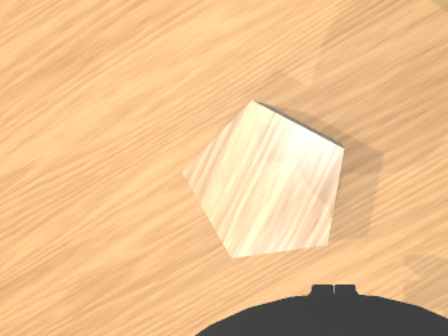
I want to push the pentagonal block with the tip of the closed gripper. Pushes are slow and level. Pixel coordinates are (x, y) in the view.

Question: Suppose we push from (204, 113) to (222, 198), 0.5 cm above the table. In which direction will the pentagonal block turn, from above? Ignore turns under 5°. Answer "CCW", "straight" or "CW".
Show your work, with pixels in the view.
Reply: In the view, it goes mostly down.
The center of mass is at (274, 180). Projected to the push's height, it's at (278, 176).
The push's line passes left of the center of mass.
Pushing down, left of the center of mass, turns it counterclockwise.
Answer: CCW
